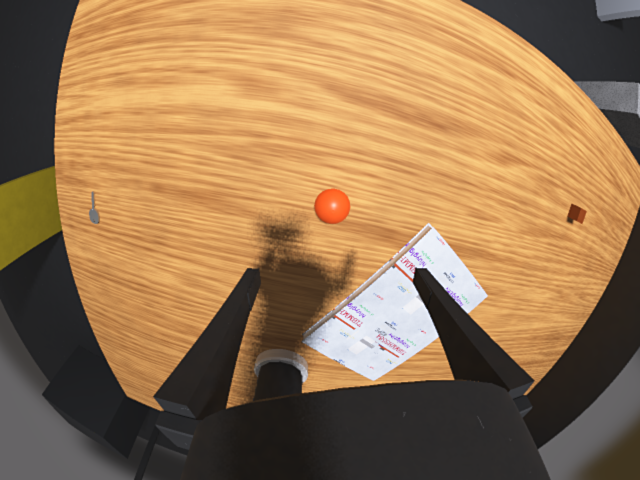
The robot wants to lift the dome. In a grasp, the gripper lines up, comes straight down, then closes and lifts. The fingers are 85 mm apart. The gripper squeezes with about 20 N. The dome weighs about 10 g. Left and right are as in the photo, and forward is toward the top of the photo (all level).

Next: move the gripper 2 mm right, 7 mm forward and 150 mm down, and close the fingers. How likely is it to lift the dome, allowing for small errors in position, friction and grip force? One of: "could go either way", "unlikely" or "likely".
could go either way
